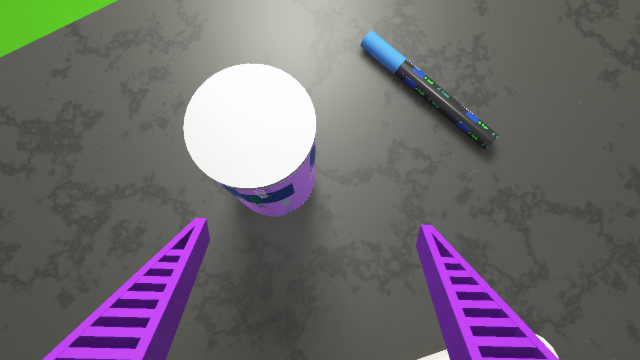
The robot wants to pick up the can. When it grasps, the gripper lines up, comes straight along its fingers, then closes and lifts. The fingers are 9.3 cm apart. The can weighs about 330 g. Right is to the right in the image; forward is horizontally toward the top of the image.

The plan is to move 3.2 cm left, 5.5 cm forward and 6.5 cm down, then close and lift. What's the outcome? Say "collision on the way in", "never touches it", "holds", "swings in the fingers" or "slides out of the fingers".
holds

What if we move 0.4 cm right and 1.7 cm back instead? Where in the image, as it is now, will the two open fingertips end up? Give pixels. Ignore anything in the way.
(215, 268) and (429, 274)

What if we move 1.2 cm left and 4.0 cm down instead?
(208, 234) and (376, 239)

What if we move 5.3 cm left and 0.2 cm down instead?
(90, 229) and (299, 235)

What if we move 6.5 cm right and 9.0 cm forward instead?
(352, 48) and (537, 54)

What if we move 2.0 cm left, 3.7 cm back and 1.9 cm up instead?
(132, 325) and (384, 331)

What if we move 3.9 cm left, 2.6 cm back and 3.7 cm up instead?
(50, 300) and (338, 308)

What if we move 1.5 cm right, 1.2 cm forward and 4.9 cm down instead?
(259, 214) and (418, 219)
